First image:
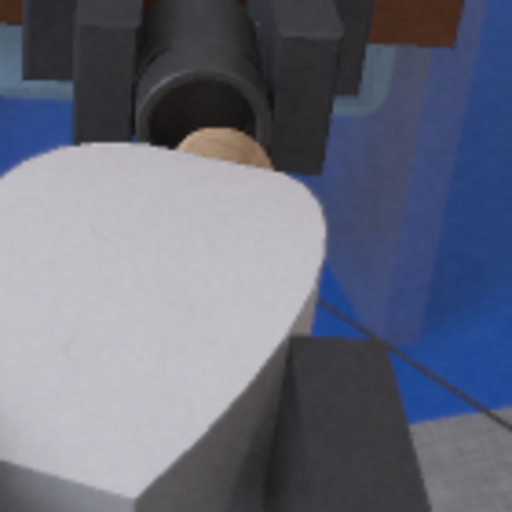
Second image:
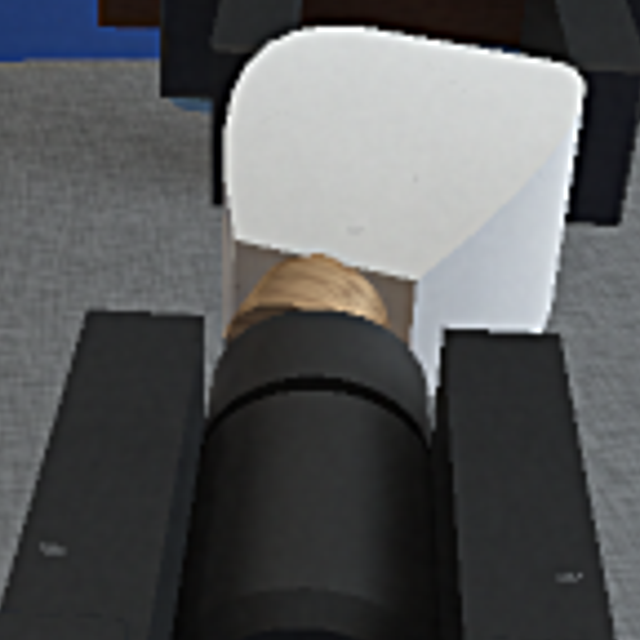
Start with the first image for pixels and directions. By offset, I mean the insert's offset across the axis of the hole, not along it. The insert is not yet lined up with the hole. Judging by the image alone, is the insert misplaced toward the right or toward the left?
Toward the right
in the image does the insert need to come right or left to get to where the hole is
left
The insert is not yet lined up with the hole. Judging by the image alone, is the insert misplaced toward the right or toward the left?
Toward the right
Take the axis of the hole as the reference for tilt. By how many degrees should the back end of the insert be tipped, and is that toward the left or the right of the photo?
18°, toward the right.
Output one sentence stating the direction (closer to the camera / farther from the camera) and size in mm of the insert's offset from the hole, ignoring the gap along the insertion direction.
The insert is 2.9 mm farther from the camera.
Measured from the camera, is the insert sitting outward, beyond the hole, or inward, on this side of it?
Outward
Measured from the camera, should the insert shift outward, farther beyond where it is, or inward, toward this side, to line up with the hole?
Inward
